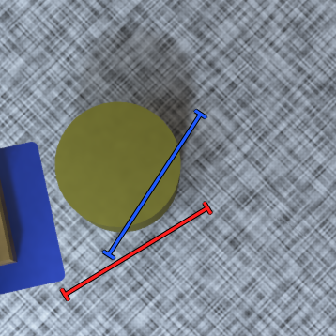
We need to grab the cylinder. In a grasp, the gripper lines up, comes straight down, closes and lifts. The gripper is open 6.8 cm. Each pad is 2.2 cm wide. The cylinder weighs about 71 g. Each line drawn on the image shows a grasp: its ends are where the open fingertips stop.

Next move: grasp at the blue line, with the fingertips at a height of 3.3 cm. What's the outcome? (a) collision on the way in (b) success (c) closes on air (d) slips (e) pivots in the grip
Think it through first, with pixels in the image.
Open fingertips: (108, 254) and (200, 114)
Way in: clear.
The fingers overlap it by 0.7 cm from their tips.
Width at the pads: 4.8 cm
Once gripped, the pads press on it about 15° from head-on.
Weight: about 71 g
Center of mass: (120, 169), 1.5 cm horizontally from the middle of where it's gripped
The pads can hold that.
Answer: b
